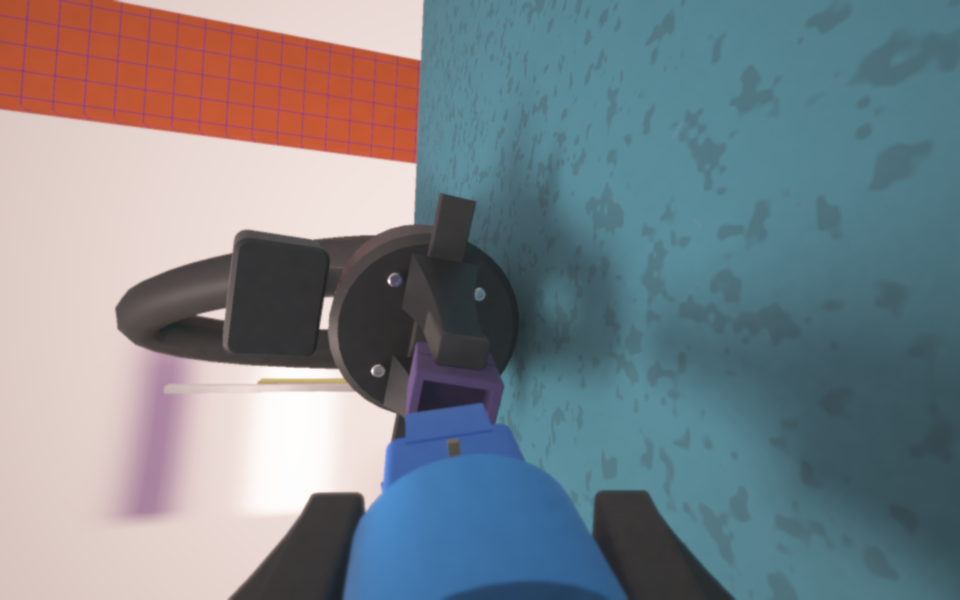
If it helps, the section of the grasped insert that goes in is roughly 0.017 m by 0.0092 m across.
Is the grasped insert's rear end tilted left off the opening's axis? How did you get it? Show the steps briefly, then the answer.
Tip at (446, 426)
30 mm back along its center line: (461, 511)
If it were straight, that would be at (455, 515)
The difference has a component of 6.8 px right
At about 6.26 px/mm, that's 6.8 / 6.26 = 1.1 mm
Its rear end leans asin(1.1 / 30) = 2° that way, so its tip points left
Answer: No

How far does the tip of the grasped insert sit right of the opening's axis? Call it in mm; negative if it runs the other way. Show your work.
Tip at (446, 426), opening at (455, 404)
Gap along the axis ≈ 10.7 mm
Pushed straight in, it lands at (444, 405)
Its miss has a component of 11.1 px left
Scale that way ≈ 4.1 px/mm
Offset = 11.1 / 4.1 = 2.7 mm
Answer: -2.7

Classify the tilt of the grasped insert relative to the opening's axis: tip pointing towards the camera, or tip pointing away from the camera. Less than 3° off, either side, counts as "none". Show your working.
If it were straight, the grasped insert would be seen about 28° from end-on
It's seen about 27° from end-on
Its rear end leans 28 - 27 = 1° towards the camera, so its tip points away from the camera
Answer: none

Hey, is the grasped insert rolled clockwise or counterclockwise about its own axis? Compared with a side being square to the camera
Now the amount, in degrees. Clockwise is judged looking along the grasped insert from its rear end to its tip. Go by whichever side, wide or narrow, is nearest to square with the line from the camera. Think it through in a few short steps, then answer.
Across its tip, its midline runs from (409, 432) to (482, 421)
Square to the camera, that would run from (410, 434) to (481, 419)
So it's rolled about 4° clockwise
Answer: Clockwise, 4°

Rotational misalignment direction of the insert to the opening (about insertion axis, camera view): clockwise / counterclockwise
counterclockwise

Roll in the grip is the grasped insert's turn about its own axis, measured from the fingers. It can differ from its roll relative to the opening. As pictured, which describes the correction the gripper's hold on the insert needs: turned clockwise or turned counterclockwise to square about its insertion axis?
It needs to be turned clockwise.
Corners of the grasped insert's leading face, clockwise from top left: (407, 413), (480, 403), (483, 439), (412, 450)
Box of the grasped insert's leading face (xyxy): [407, 403, 483, 450]
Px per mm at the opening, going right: 4.1
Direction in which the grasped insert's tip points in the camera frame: [-0.15, -0.19, 0.97]
